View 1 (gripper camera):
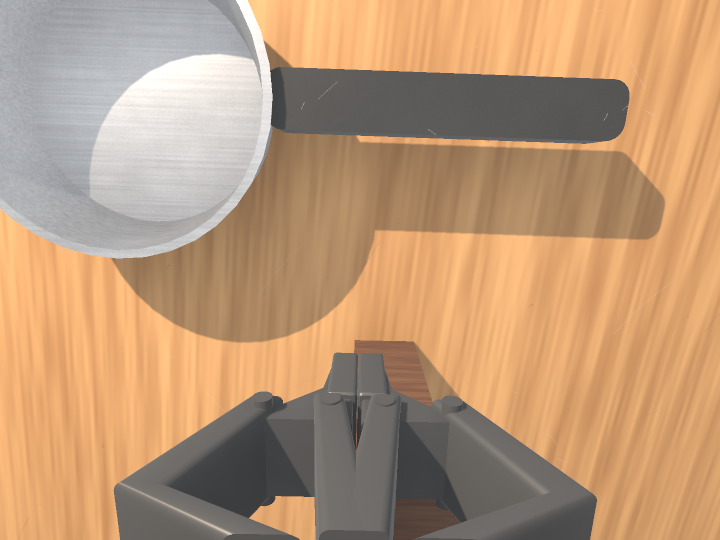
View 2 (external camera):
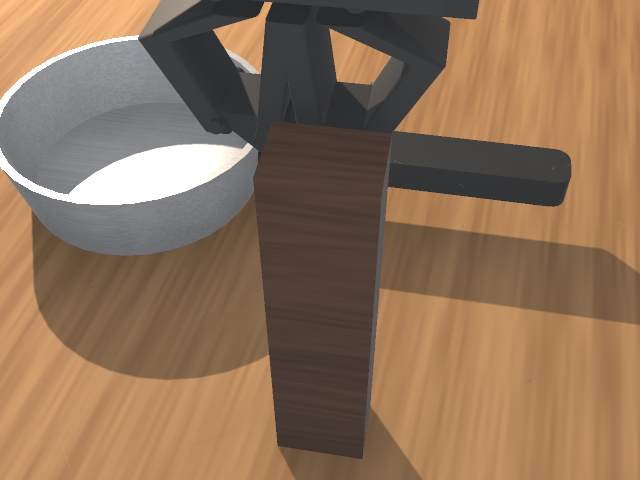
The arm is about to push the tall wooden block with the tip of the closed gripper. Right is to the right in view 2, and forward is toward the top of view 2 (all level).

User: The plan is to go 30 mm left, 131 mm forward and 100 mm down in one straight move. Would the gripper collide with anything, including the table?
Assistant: Yes.
